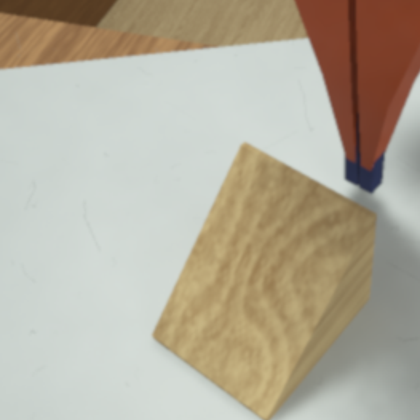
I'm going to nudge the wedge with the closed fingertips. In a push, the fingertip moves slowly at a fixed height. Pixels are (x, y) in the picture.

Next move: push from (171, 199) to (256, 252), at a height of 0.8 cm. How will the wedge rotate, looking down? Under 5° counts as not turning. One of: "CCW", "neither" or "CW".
CW
